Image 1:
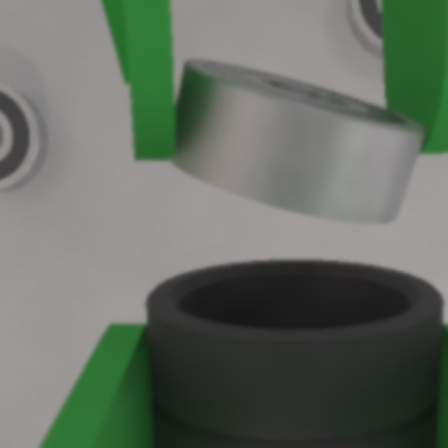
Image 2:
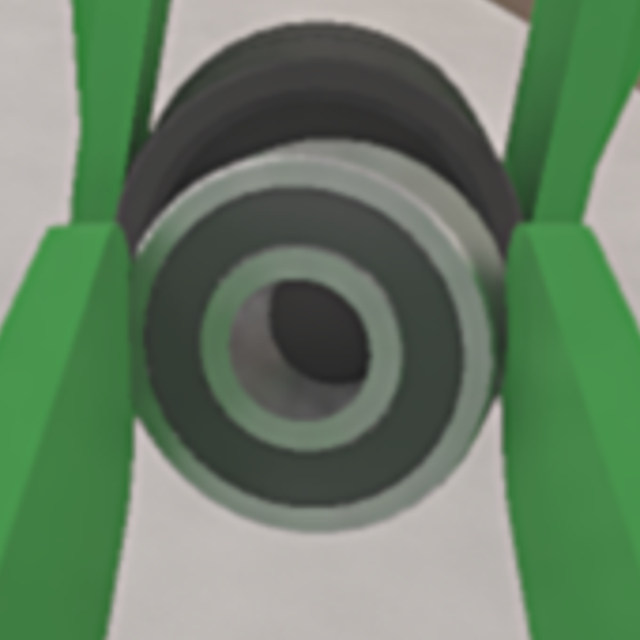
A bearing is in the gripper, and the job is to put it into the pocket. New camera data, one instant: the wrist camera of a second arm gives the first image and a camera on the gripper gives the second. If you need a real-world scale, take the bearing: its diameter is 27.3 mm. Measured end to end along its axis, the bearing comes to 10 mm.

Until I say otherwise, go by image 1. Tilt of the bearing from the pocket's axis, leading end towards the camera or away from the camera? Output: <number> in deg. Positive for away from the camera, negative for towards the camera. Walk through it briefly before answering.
If it were straight, the bearing would be seen about 82° from end-on
It's seen about 79° from end-on
Its back end leans 82 - 79 = 3° towards the camera, so its leading end points away from the camera
Answer: 3
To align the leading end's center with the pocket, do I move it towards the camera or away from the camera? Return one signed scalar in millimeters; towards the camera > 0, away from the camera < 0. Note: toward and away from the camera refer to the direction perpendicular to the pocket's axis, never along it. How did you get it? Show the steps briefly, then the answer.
Image 1: leading end at (283, 182), pocket at (295, 291)
Image 2: leading end at (333, 319), pocket at (317, 266)
Let g be the gap along the axis, d the offset away from image 1's camera, and s the offset to the right in image 1
s ≈ -1.3 mm
In image 1 it looks 12.4 mm out along the axis: 0.97 g + 0.26 d = 12.4
In image 2 it looks 4.1 mm out along the axis: 0.29 g + 0.94 d - 0.17 s = 4.1
Solving: g = 12.7 mm, d = 0.2 mm
Answer: 0.2
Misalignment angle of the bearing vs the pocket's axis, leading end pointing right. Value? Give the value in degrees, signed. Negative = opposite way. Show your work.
Leading end at (283, 182)
10 mm back along its center line: (306, 93)
If it were straight, that would be at (282, 90)
The difference has a component of 23.7 px right
At about 9.09 px/mm, that's 23.7 / 9.09 = 2.6 mm
Its back end leans asin(2.6 / 10) = 15° that way, so its leading end points left
Answer: -15
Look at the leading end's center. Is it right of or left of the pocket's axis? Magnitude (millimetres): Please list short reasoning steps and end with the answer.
Leading end at (283, 182), pocket at (295, 291)
Gap along the axis ≈ 12.8 mm
Pushed straight in, it lands at (284, 291)
Its miss has a component of 11.0 px left
Scale that way ≈ 8.41 px/mm
Offset = 11.0 / 8.41 = 1.3 mm
Answer: Left, 1.3 mm
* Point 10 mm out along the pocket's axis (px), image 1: (294, 206)
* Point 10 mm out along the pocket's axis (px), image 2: (317, 303)
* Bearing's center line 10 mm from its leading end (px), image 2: (299, 350)
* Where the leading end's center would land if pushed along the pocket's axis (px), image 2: (332, 270)
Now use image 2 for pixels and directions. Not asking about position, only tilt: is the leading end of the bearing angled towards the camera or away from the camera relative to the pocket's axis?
Away
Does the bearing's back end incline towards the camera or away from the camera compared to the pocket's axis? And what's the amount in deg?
Towards, 6 degrees
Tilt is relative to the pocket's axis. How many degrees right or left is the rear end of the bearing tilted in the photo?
14° left.
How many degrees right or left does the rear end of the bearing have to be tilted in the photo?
14° right.
